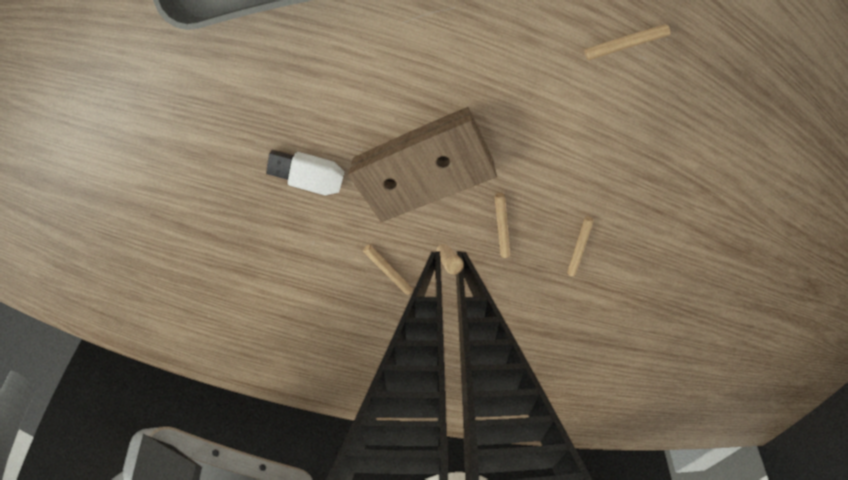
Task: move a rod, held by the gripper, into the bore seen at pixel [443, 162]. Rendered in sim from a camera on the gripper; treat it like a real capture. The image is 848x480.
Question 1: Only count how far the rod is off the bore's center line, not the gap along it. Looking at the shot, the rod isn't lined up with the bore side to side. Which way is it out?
Left
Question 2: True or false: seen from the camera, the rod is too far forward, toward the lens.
False
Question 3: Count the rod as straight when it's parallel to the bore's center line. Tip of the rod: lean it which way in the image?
Right
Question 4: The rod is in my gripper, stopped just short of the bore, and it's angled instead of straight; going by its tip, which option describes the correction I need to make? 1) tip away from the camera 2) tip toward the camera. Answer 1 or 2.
2
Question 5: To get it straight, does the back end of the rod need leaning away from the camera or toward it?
Away from the camera
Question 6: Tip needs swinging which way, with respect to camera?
Toward the camera.
